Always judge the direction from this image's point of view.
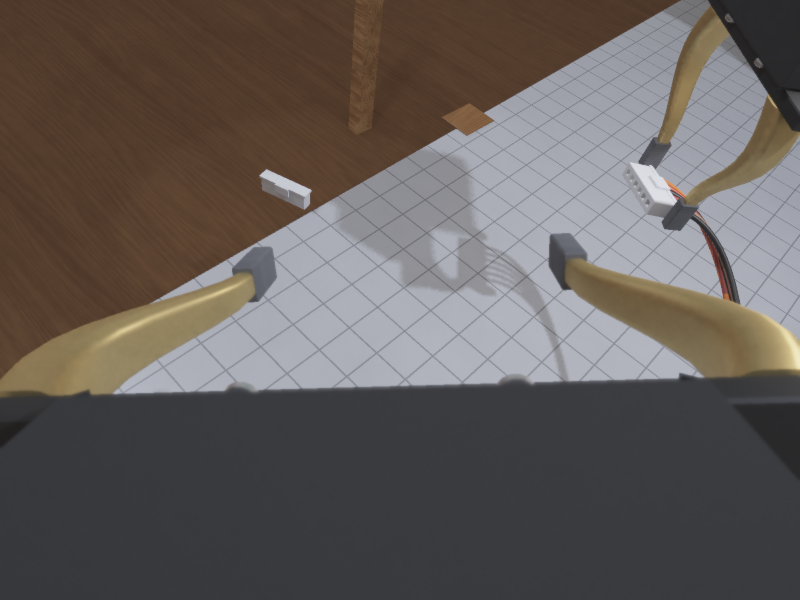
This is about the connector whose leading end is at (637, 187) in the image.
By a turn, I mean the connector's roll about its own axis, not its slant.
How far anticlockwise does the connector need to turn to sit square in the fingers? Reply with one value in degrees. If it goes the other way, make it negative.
-11
